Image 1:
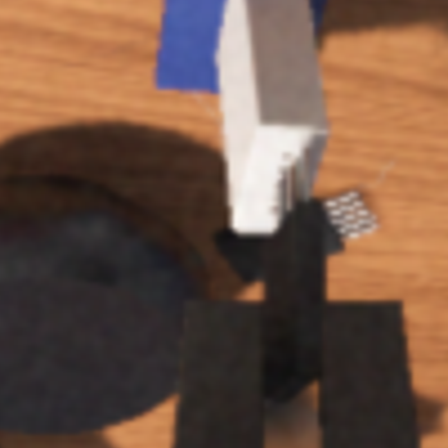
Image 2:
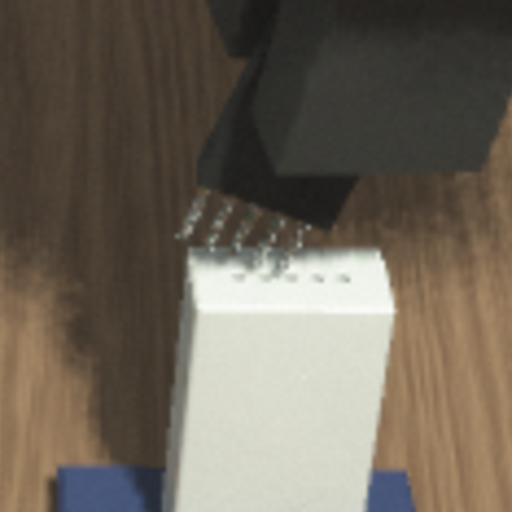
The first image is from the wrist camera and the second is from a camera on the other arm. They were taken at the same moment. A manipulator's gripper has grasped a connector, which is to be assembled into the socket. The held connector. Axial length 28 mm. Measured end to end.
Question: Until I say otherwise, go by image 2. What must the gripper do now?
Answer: Tilt the connector's rear end 18° left, pivoting on its tip. Twist it 6° counterclockwise, as seen from its rear end. Shift the connector 6 mm right and 1 mm away from the camera. Then slide it straight in.

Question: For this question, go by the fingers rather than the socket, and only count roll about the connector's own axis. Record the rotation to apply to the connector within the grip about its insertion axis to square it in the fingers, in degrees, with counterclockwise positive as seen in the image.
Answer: +17°

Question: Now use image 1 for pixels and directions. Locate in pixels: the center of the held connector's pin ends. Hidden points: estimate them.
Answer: (291, 166)

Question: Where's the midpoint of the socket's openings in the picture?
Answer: (280, 184)

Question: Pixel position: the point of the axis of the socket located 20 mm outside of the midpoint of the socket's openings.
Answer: (295, 311)

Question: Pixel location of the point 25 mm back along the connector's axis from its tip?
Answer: (292, 363)

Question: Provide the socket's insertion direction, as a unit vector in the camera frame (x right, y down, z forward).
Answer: [-0.09, -0.85, 0.52]

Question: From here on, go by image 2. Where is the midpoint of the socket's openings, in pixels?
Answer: (290, 276)

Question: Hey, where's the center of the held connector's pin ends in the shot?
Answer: (231, 254)

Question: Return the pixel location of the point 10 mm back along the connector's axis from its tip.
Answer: (272, 177)

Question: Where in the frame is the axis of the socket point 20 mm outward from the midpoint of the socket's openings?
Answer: (311, 106)

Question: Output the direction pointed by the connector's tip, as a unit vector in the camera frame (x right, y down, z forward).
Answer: [-0.36, 0.81, 0.45]

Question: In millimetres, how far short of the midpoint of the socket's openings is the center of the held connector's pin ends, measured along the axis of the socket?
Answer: 3 mm

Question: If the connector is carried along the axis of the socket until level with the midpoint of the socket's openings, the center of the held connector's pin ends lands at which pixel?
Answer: (228, 275)

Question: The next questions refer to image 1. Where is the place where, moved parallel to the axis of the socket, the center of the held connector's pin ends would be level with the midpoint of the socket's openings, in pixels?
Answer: (289, 151)
